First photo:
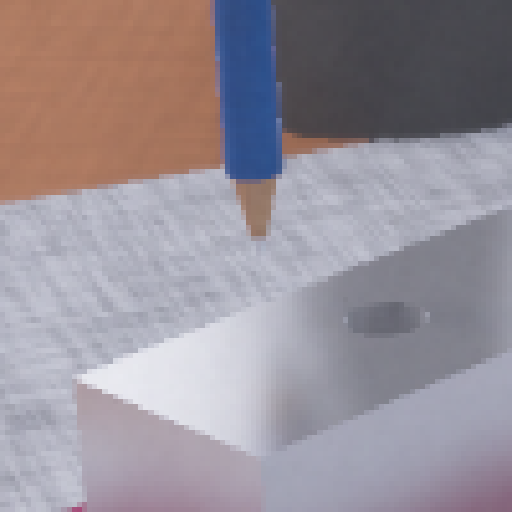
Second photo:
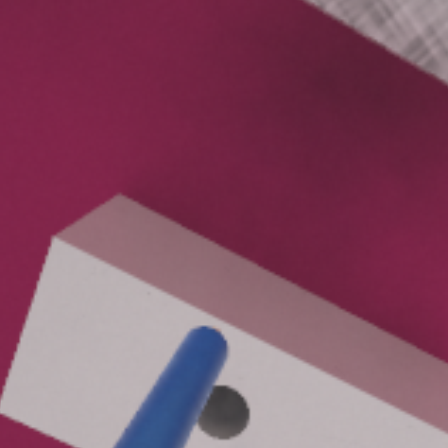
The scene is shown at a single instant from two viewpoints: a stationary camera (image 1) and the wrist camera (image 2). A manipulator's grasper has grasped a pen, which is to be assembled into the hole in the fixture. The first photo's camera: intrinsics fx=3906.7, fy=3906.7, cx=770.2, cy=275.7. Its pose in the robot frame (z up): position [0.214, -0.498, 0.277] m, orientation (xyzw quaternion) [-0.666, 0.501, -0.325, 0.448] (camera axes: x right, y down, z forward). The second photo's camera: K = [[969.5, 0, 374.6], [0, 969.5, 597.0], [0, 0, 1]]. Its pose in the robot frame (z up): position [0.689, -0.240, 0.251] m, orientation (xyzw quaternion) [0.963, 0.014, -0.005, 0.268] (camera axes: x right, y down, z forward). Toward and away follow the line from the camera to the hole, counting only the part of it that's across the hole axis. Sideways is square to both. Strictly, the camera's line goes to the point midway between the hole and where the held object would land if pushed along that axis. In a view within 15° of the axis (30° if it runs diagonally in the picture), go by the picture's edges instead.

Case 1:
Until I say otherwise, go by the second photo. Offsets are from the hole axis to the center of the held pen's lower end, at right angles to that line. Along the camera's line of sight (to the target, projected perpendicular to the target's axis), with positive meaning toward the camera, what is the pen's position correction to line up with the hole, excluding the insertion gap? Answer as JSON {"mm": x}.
{"mm": -16.7}

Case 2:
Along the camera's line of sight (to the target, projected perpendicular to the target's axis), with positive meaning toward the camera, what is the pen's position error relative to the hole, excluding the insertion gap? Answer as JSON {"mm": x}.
{"mm": 16.7}

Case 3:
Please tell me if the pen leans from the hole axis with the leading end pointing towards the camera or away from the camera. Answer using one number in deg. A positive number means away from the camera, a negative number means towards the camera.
0
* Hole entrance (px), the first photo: [385, 318]
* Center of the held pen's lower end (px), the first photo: [260, 257]
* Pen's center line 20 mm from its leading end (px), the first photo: [250, 117]
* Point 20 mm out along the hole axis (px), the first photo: [377, 179]
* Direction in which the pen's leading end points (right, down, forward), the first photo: [0.02, 0.92, 0.39]
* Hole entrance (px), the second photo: [221, 412]
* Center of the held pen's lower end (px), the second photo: [217, 328]
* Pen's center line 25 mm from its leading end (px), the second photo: [192, 372]
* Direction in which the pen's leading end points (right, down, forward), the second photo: [0.02, -0.52, 0.86]
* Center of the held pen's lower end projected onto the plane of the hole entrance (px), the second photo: [222, 319]
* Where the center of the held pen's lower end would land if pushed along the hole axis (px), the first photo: [263, 301]

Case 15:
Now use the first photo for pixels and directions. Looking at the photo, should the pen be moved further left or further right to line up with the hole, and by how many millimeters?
Further right, 16.1 mm

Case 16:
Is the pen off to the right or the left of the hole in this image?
The left
